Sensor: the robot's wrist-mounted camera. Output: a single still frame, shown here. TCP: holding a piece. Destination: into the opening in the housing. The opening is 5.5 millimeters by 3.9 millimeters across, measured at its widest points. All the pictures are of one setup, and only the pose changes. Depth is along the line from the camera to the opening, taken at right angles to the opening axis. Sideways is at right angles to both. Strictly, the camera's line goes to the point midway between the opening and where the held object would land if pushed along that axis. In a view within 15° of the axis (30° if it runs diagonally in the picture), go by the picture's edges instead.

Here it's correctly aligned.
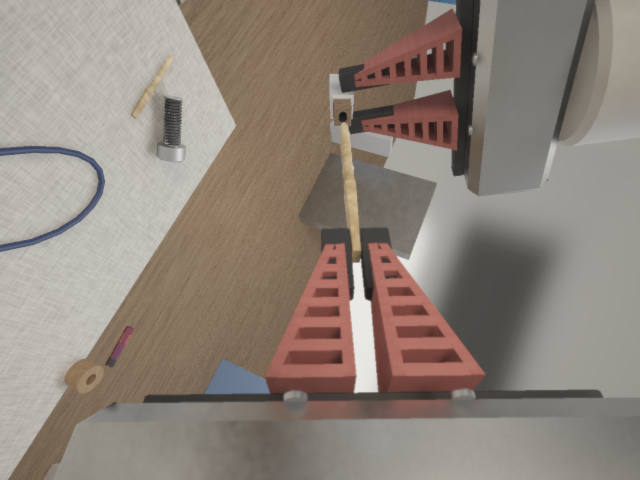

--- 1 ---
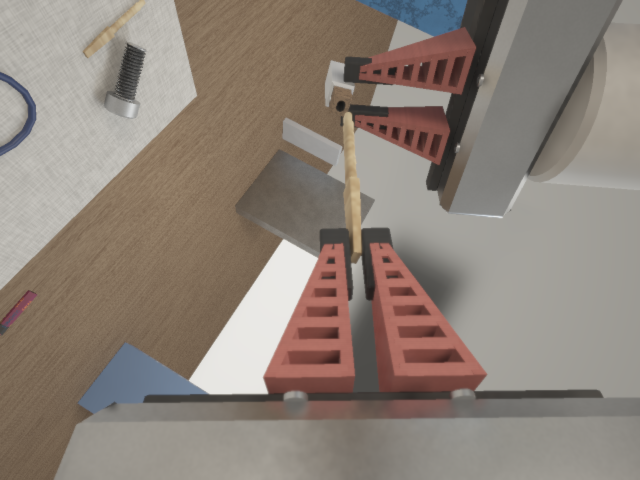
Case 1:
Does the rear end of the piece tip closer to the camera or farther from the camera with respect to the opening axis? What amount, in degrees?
Farther, 4.3°
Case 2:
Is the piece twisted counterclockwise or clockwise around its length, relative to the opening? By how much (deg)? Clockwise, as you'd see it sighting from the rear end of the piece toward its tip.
Counterclockwise, 1.4°
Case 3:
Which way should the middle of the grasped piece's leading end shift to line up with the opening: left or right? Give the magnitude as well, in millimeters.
Left, 2.7 mm
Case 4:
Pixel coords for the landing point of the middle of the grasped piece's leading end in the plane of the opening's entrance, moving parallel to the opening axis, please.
[346, 108]
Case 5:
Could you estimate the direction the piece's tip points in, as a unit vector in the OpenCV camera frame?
[0.02, -0.79, 0.61]
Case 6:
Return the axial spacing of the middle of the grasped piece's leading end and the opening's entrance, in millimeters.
8.2 mm

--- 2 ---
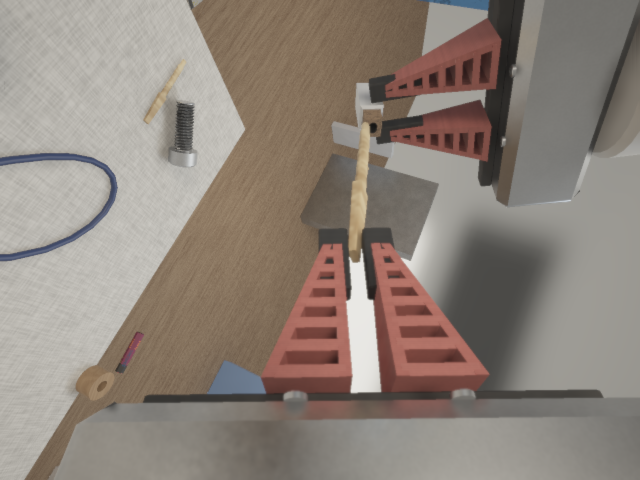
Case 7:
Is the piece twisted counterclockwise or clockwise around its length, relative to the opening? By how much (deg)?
Counterclockwise, 17.6°
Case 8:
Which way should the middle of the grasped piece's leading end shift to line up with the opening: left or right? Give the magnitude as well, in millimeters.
Right, 3.2 mm
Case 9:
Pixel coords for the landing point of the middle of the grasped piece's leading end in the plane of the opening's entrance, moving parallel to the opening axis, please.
[365, 123]
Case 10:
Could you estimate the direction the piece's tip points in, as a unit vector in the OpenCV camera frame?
[0.13, -0.74, 0.66]
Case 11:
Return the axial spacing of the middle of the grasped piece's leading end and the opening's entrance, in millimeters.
2.9 mm

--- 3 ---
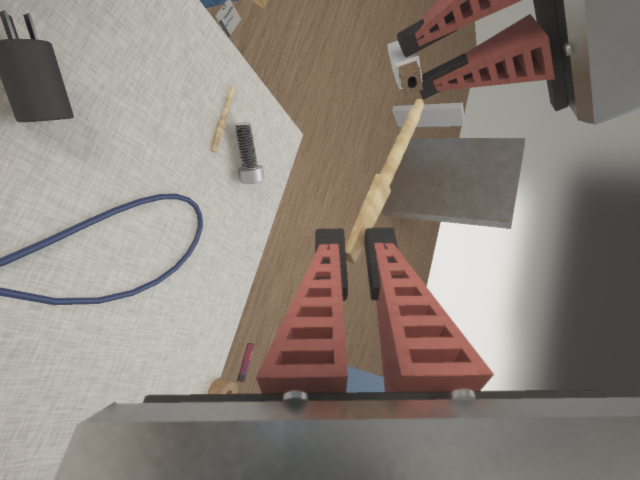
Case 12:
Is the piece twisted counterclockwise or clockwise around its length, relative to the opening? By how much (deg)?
Counterclockwise, 1.1°
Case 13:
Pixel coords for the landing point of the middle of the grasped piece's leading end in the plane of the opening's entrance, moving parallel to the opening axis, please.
[412, 85]
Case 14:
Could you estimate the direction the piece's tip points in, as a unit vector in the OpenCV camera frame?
[0.41, -0.80, 0.43]
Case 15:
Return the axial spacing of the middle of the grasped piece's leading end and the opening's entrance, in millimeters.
17.5 mm

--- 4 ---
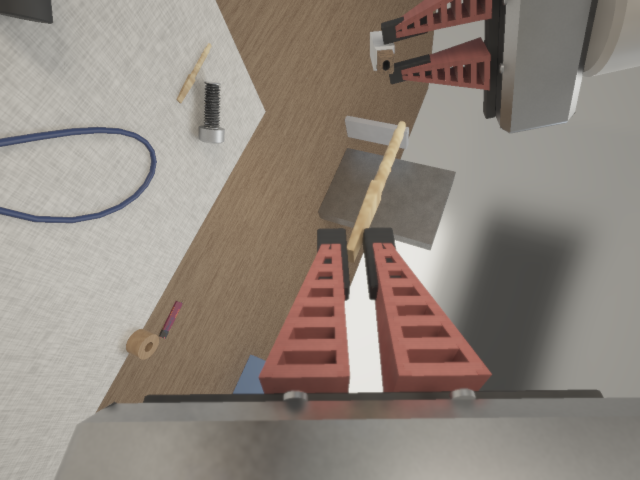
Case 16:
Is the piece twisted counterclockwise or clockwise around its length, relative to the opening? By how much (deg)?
Counterclockwise, 0.7°
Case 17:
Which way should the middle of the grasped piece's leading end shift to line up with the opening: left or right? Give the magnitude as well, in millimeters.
Right, 1.3 mm
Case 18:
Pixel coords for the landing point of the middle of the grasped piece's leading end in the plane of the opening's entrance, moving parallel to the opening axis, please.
[385, 72]
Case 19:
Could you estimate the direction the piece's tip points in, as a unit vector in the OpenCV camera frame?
[0.35, -0.72, 0.60]
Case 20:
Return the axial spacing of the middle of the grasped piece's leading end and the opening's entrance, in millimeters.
58.1 mm

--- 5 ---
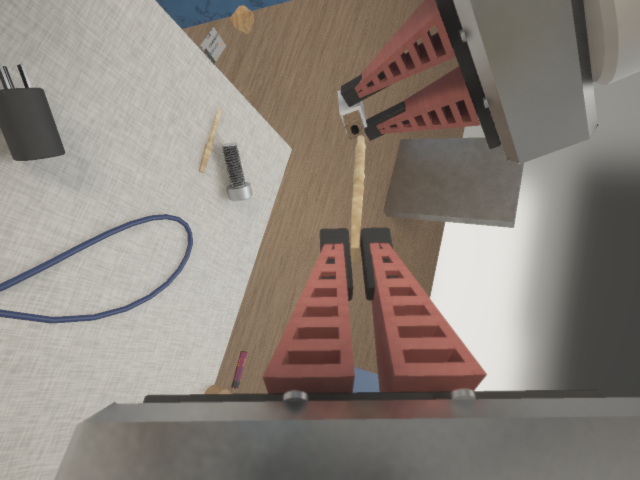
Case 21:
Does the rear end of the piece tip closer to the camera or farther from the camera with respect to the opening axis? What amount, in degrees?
Closer, 6.4°
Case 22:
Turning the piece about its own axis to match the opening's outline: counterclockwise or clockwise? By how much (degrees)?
Counterclockwise, 20.0°
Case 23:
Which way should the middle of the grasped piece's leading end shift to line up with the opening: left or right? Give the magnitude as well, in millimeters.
Left, 2.4 mm
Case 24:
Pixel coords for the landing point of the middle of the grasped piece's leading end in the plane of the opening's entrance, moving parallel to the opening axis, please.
[359, 126]
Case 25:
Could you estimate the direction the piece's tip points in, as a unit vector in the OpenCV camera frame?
[0.11, -0.67, 0.73]
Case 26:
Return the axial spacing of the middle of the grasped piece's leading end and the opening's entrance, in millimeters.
12.0 mm
